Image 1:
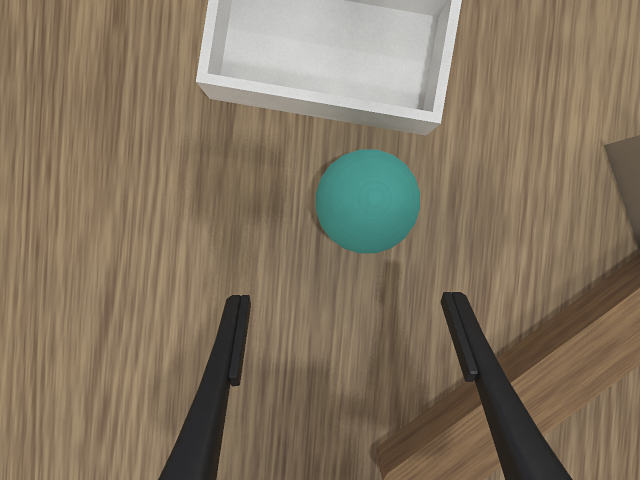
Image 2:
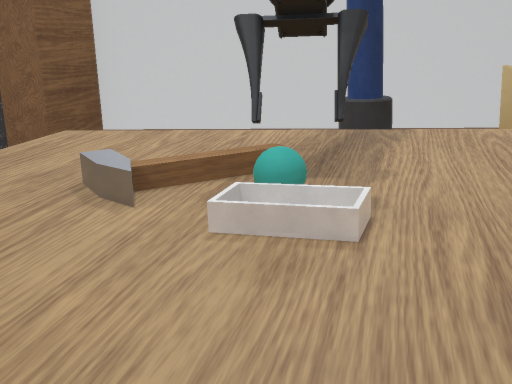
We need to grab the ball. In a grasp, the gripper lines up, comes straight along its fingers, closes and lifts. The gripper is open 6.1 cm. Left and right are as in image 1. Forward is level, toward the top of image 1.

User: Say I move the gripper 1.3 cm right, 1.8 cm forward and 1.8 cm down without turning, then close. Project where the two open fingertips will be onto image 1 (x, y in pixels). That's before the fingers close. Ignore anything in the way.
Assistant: [294, 239] and [462, 237]

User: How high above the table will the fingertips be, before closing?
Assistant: 3.9 cm

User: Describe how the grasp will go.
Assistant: The fingers miss it, and close on air.

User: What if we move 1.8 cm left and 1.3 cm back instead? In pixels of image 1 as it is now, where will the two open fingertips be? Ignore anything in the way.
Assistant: [192, 340] and [383, 337]

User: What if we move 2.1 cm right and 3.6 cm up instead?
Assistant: [318, 326] and [582, 322]

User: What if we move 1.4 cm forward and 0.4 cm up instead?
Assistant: [248, 255] and [446, 253]
